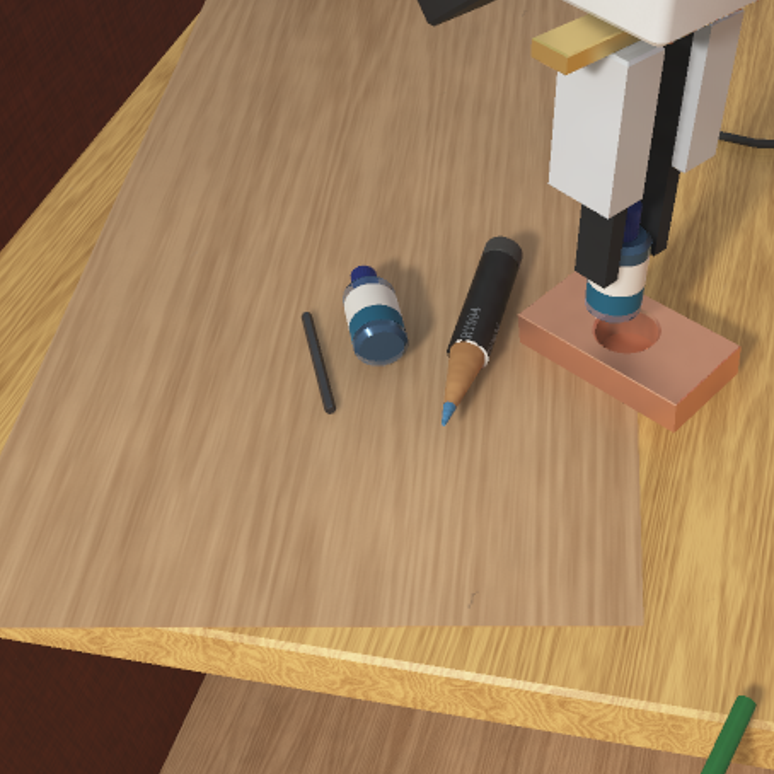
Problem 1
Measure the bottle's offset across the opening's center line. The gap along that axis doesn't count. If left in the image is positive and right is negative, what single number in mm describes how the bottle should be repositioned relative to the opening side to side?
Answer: -5.6 mm

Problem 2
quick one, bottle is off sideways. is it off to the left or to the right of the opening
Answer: to the left

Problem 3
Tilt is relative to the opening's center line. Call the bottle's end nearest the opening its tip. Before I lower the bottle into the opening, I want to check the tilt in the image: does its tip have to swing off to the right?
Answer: Yes

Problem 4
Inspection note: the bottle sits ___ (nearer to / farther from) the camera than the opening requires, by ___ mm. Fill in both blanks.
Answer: Nearer to, 4.5 mm

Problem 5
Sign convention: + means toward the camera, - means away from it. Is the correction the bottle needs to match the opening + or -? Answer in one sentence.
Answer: The correction is -.
